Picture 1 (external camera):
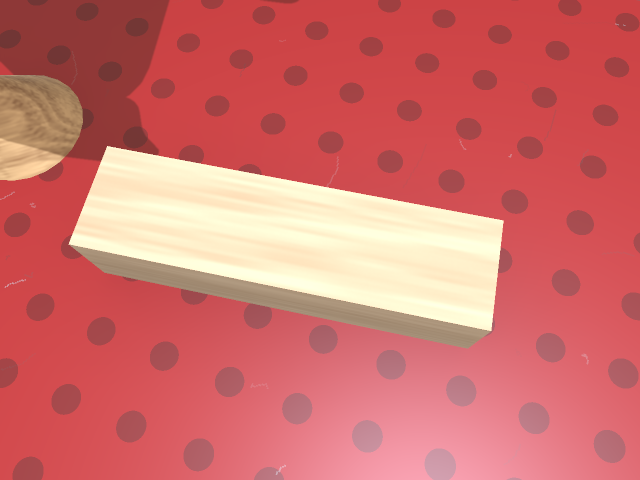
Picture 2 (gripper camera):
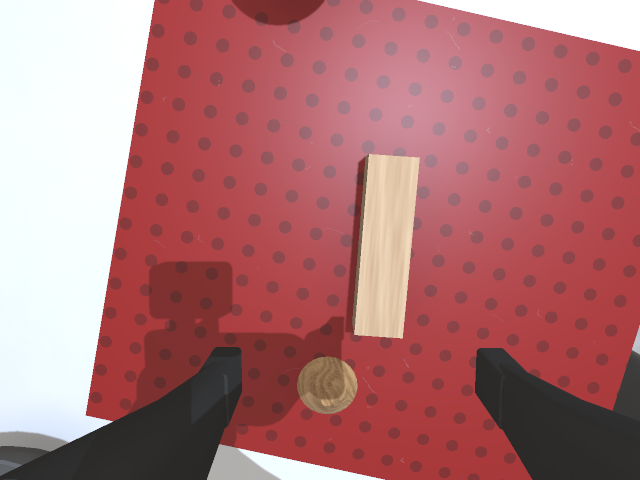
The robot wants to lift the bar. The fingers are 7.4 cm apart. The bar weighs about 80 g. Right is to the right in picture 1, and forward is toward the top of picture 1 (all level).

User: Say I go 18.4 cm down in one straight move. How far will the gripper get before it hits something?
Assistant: All the way
